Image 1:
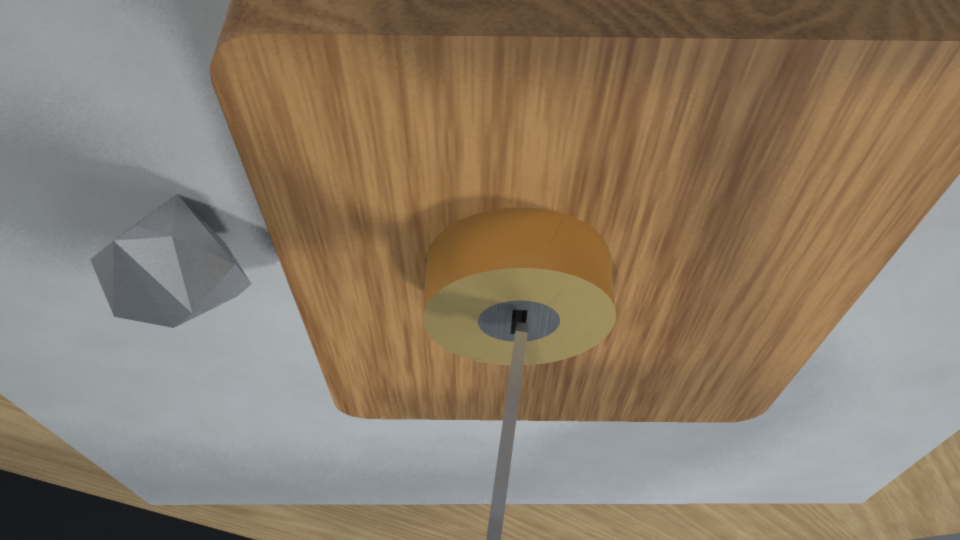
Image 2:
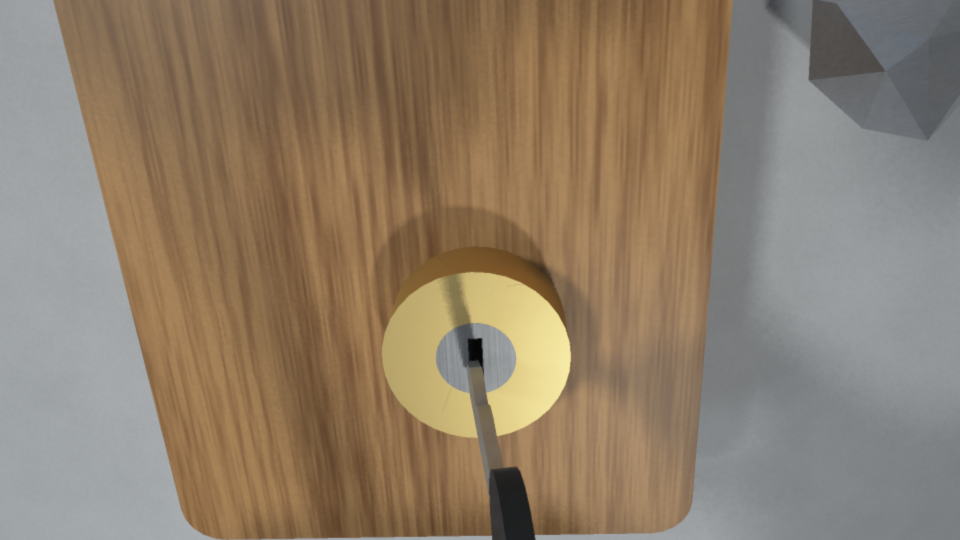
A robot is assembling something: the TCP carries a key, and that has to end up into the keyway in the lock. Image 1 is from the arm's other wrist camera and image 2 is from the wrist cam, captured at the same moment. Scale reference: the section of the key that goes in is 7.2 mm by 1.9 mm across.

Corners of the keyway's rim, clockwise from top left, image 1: [512, 309], [527, 309], [525, 333], [510, 333]
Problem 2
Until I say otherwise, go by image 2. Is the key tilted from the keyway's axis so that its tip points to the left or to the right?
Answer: Left
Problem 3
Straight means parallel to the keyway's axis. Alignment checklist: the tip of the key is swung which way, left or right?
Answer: left
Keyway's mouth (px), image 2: [476, 359]
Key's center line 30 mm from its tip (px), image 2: [497, 483]
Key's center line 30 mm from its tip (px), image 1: [496, 516]
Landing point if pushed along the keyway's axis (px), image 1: [522, 319]
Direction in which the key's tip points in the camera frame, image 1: [0.15, -0.83, 0.54]
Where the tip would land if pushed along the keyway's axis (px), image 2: [473, 363]
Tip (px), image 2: [472, 366]
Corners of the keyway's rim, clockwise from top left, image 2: [467, 338], [482, 337], [484, 379], [469, 379]
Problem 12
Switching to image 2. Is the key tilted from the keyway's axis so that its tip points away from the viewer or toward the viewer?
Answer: Away
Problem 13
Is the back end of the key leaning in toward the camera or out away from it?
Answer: toward
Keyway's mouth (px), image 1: [518, 321]
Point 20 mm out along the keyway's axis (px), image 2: [471, 430]
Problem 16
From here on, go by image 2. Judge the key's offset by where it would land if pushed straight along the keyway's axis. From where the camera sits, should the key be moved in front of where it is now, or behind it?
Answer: in front
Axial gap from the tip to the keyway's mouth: 1.2 mm
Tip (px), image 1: [522, 326]
